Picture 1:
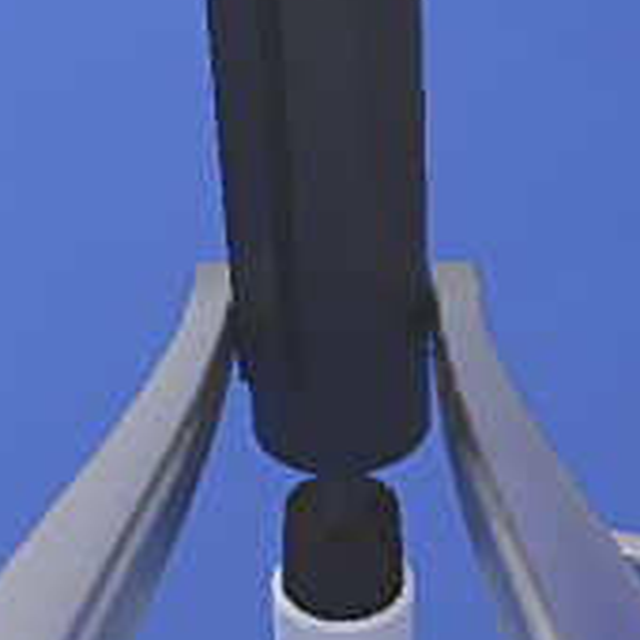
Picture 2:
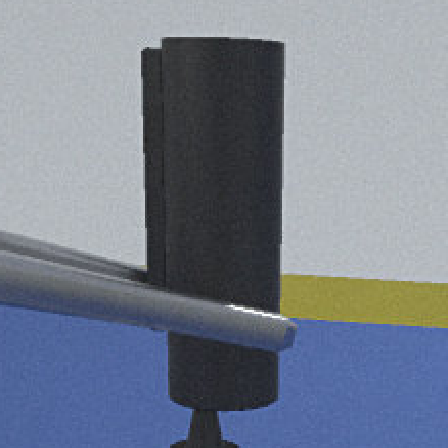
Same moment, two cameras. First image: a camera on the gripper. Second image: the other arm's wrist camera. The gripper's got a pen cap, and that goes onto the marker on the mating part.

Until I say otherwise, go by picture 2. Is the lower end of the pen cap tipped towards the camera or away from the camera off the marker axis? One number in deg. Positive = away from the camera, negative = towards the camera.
-2

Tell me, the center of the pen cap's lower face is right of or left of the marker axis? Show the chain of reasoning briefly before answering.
Lower end at (223, 397), marker at (205, 410)
Gap along the axis ≈ 1.6 mm
Pushed straight on, it lands at (223, 408)
Its miss has a component of 18.6 px right
Scale that way ≈ 7.23 px/mm
Offset = 18.6 / 7.23 = 2.6 mm
Final answer: right

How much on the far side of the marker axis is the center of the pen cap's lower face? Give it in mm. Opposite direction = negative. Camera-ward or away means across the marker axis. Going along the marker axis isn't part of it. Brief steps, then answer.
Picture 2: lower end at (223, 397), marker at (205, 410)
Picture 1: lower end at (341, 422), marker at (341, 456)
Let g be the gap along the axis, d the offset away from picture 2's camera, and s the offset to the right in picture 2
s ≈ 2.6 mm
In picture 2 it looks 1.7 mm out along the axis: 0.96 g + 0.3 d = 1.7
In picture 1 it looks 0.1 mm across the axis (right is positive): -0.94 d + 0.34 s = 0.1
Solving: g = 1.5 mm, d = 0.8 mm
Final answer: 0.8

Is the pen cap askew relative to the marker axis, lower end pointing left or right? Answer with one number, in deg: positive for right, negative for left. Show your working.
Lower end at (223, 397)
30 mm back along its center line: (223, 171)
If it were straight, that would be at (225, 171)
The difference has a component of 2.0 px left
At about 7.85 px/mm, that's 2.0 / 7.85 = 0.3 mm
Its rear end leans asin(0.3 / 30) = 1° that way, so its lower end points right
Final answer: 1

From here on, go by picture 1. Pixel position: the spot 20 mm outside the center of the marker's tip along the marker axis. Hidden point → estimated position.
(338, 257)

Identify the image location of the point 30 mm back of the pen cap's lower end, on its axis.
(324, 109)

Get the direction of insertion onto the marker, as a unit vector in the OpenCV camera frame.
[0.00, 0.89, 0.46]

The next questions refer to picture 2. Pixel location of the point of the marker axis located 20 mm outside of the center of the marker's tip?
(205, 264)

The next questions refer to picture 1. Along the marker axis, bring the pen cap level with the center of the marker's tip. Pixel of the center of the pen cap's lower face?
(342, 436)
